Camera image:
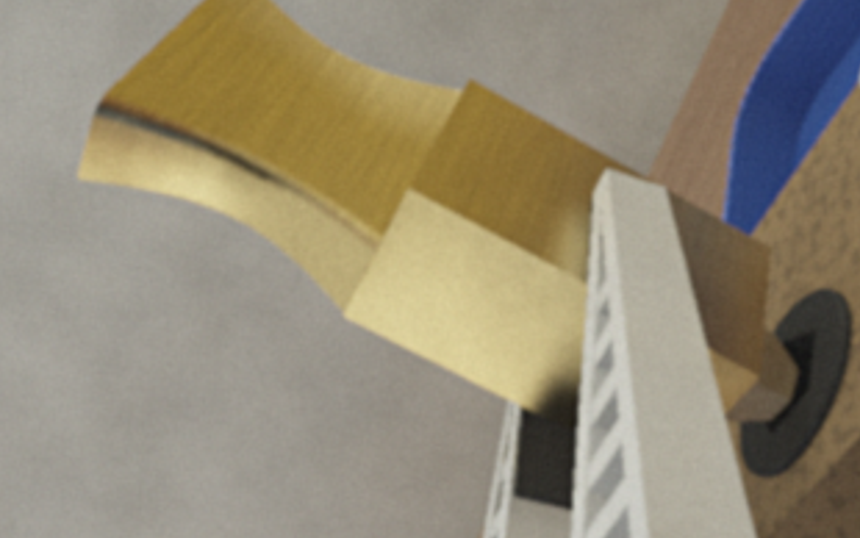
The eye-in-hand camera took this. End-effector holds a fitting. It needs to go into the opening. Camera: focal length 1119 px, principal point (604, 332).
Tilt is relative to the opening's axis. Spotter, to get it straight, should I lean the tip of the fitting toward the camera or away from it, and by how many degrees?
Away from the camera, 2°

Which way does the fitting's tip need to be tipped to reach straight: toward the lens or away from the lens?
Away from the lens, by 2°.

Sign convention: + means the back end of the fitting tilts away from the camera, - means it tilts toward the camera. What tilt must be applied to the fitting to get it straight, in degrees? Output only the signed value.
-2

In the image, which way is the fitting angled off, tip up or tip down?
Tip down

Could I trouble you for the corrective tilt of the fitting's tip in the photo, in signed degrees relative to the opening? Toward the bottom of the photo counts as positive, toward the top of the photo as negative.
-6°

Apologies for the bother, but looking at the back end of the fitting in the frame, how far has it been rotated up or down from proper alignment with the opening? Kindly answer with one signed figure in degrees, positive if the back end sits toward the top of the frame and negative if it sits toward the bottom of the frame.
+6°

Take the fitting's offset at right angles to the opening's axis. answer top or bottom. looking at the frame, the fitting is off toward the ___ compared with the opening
bottom
